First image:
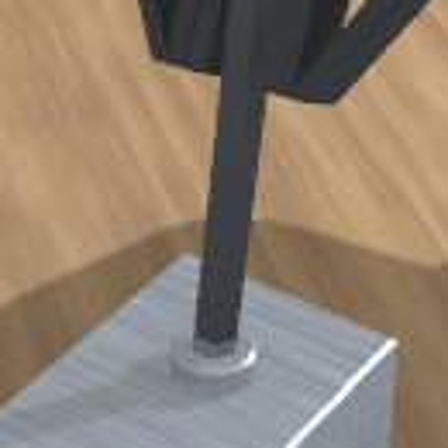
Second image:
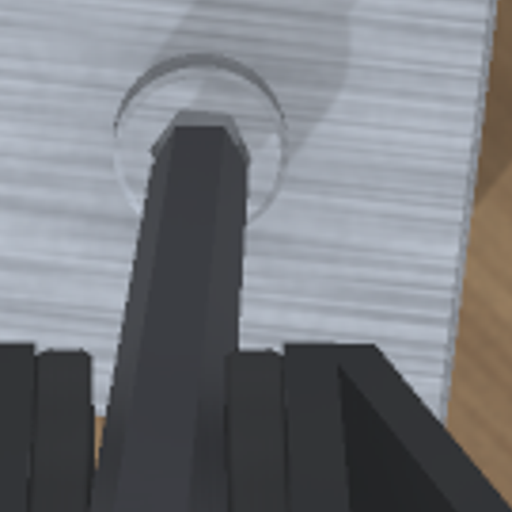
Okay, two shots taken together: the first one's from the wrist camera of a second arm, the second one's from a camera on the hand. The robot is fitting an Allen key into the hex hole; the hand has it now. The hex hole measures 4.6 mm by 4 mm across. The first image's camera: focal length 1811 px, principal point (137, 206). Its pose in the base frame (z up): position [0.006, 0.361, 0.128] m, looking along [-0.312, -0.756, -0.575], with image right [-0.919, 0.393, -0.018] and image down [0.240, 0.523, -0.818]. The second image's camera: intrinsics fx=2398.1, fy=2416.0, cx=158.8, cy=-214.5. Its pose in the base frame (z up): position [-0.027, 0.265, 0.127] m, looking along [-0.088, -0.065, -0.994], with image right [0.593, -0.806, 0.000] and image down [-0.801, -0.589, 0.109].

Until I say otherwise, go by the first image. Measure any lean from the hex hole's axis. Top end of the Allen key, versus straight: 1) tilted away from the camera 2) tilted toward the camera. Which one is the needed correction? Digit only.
2

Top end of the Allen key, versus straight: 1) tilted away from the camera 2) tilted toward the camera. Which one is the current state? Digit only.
1

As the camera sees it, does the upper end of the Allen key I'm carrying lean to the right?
Yes

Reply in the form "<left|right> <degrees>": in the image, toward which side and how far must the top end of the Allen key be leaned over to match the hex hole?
left 5

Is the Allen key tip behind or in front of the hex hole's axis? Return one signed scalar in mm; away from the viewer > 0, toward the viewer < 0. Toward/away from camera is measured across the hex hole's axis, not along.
0.1

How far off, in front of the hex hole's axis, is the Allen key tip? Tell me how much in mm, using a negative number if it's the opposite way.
-0.1
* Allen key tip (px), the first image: (215, 332)
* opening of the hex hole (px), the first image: (214, 344)
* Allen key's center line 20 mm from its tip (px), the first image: (237, 141)
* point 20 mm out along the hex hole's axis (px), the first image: (215, 158)
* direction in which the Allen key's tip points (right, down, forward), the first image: [-0.07, 0.83, 0.55]
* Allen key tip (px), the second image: (200, 165)
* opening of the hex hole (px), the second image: (200, 155)
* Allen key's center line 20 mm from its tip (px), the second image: (176, 356)
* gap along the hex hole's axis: 1.3 mm
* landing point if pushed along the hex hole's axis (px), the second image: (199, 157)
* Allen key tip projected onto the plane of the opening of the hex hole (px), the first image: (215, 343)

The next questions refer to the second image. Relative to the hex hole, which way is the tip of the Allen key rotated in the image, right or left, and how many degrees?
Right, 4 degrees
